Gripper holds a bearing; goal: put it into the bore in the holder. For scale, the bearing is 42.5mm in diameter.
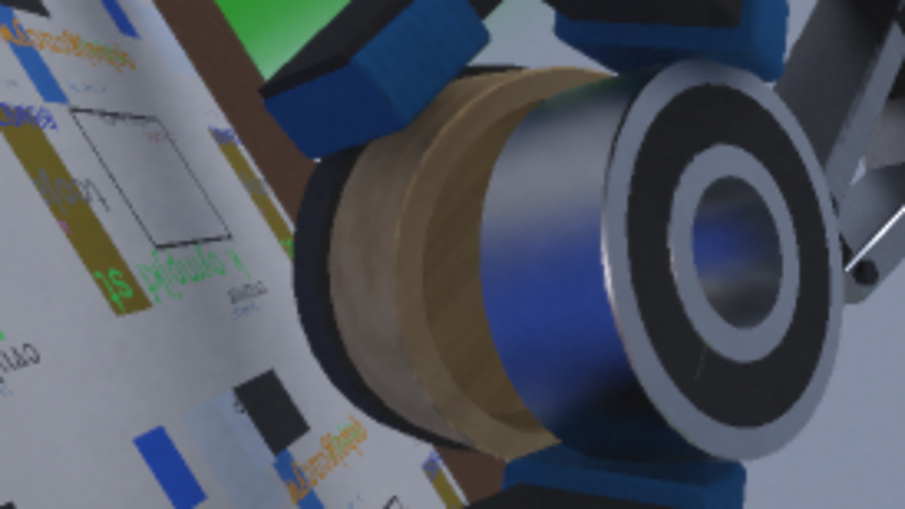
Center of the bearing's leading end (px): (619, 269)
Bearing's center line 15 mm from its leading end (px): (726, 253)
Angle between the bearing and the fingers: 66 degrees
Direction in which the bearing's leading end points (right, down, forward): [-0.77, 0.18, 0.61]
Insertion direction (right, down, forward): [-0.63, 0.02, 0.78]
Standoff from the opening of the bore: 16.5 mm
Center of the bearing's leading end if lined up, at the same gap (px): (655, 274)
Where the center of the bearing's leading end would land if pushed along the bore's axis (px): (540, 259)
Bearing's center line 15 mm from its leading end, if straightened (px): (706, 279)
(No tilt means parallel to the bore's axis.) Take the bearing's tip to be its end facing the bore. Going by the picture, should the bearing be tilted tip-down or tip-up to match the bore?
tip-up
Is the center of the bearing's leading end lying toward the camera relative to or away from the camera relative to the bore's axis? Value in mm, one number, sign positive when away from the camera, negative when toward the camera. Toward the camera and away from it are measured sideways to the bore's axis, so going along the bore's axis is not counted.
-5.3
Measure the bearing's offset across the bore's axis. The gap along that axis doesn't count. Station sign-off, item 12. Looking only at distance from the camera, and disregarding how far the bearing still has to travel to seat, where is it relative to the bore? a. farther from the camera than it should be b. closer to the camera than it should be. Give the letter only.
b
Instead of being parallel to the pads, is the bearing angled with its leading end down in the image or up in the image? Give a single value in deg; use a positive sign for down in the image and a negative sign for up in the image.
11
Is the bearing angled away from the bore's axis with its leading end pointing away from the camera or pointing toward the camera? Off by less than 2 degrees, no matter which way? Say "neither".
Toward
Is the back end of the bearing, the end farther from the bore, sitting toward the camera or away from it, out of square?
Away from it
